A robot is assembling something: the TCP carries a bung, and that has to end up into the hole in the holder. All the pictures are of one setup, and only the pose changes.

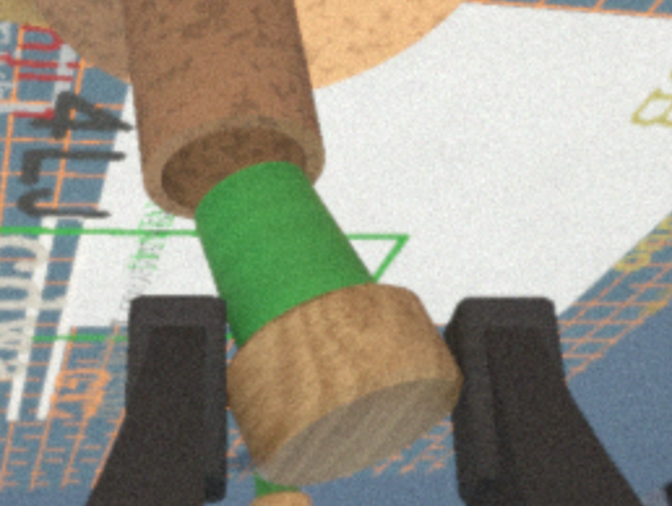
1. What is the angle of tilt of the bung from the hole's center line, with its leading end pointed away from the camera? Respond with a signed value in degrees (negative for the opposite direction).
1
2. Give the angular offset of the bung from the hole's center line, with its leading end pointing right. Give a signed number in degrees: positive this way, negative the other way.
-14

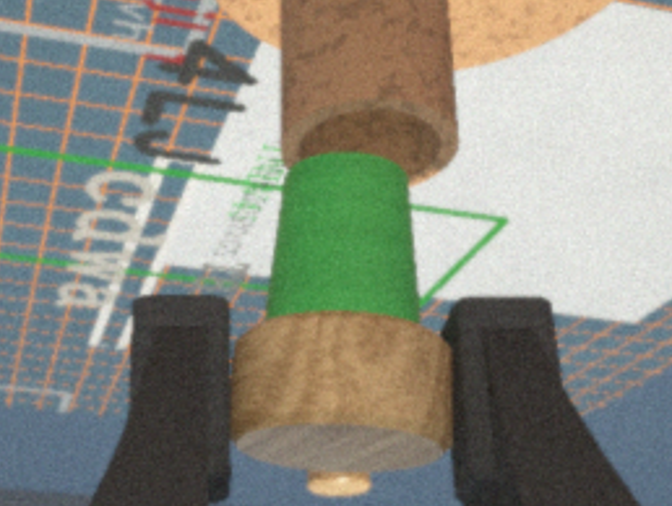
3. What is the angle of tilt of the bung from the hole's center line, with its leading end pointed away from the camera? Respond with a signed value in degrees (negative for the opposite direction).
-3
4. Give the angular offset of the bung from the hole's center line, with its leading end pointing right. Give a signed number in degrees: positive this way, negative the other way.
3

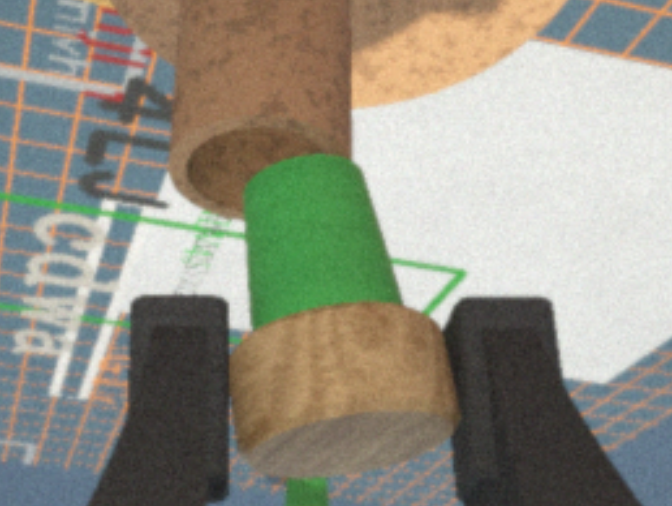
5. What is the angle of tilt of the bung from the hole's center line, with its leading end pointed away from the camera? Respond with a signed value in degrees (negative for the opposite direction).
-3
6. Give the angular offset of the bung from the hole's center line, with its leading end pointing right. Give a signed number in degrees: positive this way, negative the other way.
-9

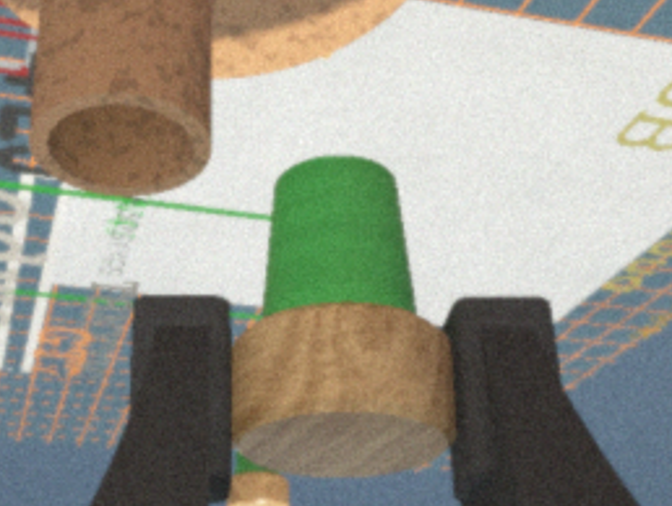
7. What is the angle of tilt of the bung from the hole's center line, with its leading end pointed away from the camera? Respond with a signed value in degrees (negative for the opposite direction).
0
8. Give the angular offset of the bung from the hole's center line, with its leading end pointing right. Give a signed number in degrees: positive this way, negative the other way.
1

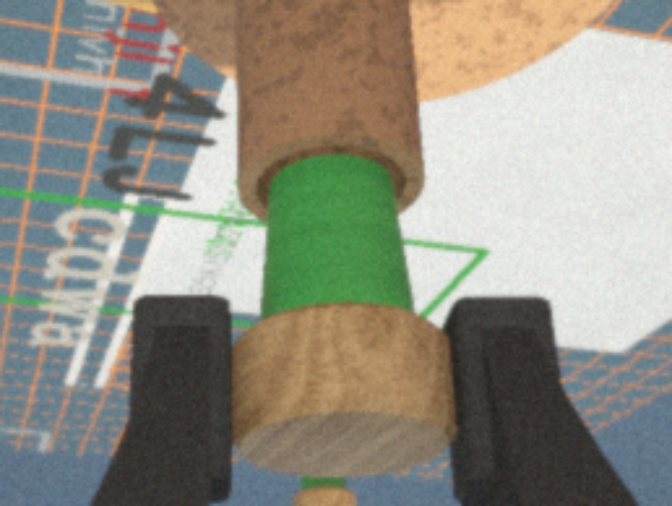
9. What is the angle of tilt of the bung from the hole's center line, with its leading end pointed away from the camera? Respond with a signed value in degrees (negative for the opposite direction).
0
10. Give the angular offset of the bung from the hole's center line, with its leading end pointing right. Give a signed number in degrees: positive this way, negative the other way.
0
